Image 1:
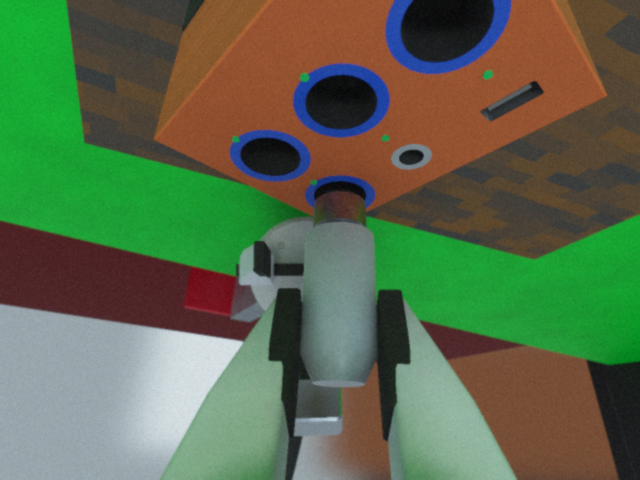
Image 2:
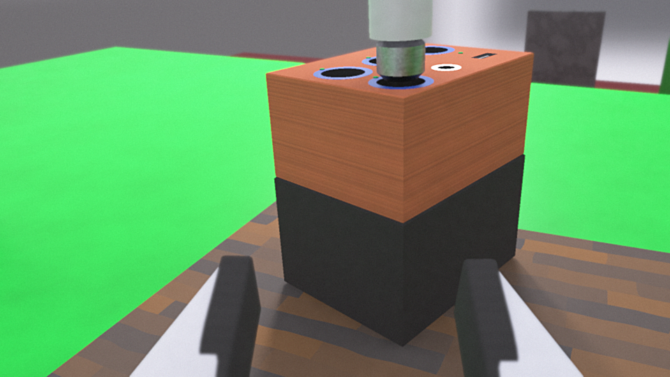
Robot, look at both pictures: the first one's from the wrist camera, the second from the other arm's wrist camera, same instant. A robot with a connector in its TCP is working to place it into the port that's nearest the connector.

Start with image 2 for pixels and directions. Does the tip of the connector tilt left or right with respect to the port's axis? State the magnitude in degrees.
0°
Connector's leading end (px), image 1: [339, 199]
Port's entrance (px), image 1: [339, 196]
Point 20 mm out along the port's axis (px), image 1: [339, 253]
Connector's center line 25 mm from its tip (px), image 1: [339, 272]
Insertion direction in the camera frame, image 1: [0.02, -0.89, 0.45]
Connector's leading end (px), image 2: [400, 78]
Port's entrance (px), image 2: [400, 81]
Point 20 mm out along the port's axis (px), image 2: [400, 20]
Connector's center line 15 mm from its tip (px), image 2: [400, 32]
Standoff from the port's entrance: 1.2 mm
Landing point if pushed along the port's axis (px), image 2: [400, 81]
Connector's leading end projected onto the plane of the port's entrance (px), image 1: [339, 196]
